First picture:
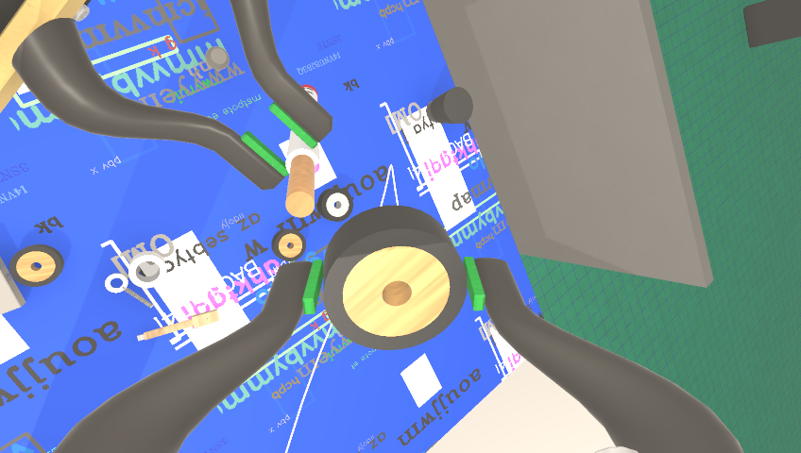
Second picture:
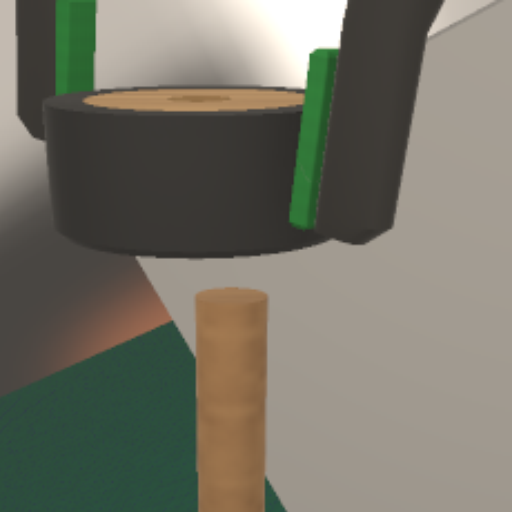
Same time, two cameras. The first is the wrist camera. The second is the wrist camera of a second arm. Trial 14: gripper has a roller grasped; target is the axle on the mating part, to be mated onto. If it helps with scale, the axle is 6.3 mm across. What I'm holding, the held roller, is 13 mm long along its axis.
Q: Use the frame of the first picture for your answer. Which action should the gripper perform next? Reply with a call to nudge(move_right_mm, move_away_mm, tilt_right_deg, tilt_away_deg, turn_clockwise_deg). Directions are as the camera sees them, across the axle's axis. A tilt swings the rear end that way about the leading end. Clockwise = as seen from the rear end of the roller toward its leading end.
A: nudge(-18.7, -17.7, 1, 2, 0)
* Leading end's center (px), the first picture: [389, 263]
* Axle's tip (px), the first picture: [300, 204]
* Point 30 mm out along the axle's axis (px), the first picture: [295, 281]
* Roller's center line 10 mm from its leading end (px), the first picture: [395, 286]
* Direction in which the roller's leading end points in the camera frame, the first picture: [-0.15, -0.44, 0.89]
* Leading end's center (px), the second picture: [201, 226]
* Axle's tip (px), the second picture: [231, 295]
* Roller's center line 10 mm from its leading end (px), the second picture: [199, 127]
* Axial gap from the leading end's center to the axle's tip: 1.6 mm
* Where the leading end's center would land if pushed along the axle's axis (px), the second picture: [201, 242]
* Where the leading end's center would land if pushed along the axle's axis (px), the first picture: [388, 259]
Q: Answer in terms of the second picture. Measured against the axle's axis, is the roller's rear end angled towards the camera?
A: Yes
